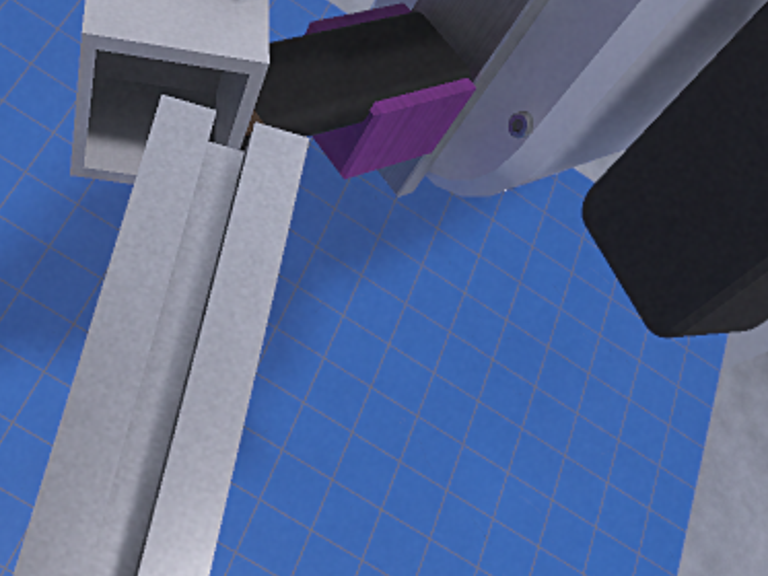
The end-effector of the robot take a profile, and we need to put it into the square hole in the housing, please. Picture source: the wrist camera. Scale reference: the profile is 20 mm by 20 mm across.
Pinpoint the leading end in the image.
(219, 168)
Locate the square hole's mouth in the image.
(160, 124)
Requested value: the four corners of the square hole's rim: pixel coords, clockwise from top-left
(96, 49), (249, 74), (213, 186), (83, 167)
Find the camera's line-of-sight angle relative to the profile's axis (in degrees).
49°
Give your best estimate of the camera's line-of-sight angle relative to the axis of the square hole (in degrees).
43°
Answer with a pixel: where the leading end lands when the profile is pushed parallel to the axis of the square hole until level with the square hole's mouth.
(219, 129)
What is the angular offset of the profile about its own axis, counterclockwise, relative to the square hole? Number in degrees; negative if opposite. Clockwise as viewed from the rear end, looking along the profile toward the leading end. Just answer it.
1
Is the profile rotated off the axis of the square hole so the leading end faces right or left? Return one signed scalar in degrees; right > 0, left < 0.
11
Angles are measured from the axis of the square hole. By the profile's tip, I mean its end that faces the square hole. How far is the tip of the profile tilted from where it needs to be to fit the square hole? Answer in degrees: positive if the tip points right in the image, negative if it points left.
+11°
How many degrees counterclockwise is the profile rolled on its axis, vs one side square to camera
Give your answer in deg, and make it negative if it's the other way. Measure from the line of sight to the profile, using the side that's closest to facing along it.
-2
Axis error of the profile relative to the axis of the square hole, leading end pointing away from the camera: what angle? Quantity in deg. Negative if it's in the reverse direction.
-4
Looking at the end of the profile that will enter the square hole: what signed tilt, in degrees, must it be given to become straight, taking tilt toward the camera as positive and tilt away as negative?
-4°
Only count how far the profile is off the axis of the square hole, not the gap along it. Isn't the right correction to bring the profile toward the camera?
Yes
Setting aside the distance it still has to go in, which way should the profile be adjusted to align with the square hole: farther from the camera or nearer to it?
Nearer
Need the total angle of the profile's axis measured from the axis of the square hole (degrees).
12°
